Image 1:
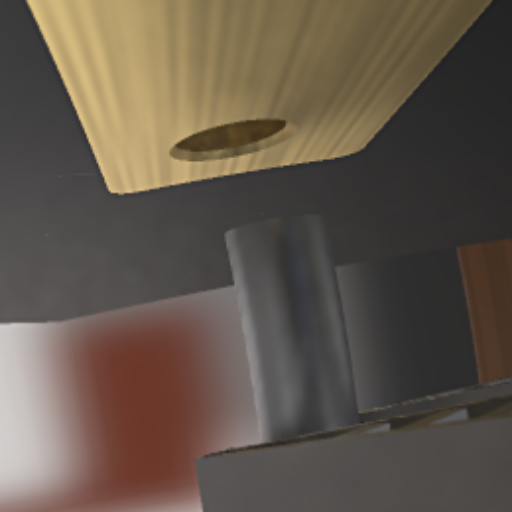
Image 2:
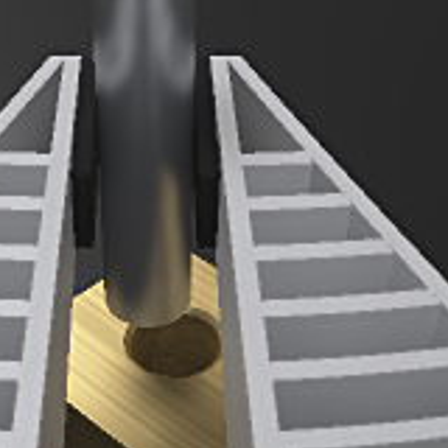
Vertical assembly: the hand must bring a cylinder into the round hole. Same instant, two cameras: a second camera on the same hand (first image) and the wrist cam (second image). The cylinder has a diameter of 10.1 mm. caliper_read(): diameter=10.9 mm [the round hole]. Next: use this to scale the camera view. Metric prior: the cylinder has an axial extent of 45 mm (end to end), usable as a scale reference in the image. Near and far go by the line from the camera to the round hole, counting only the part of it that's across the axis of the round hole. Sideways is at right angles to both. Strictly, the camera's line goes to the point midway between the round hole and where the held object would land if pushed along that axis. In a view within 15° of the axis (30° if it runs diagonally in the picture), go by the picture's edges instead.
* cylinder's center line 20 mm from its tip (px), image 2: (146,171)
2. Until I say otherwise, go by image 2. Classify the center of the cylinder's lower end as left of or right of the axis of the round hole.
left
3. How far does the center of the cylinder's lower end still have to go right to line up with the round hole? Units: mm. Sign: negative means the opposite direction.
3.3
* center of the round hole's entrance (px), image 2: (175,340)
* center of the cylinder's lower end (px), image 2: (148,297)
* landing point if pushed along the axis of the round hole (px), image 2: (147,340)
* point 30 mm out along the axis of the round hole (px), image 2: (179,162)
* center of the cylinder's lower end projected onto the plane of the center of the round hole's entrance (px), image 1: (254,144)
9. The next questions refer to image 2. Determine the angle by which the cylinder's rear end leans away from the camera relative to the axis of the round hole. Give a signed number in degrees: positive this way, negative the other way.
1
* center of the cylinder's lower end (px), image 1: (274,225)
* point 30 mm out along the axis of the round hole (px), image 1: (296,457)
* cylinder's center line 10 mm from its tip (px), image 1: (294,328)
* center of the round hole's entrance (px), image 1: (233,141)
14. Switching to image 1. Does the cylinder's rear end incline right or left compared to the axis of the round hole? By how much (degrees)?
1° left
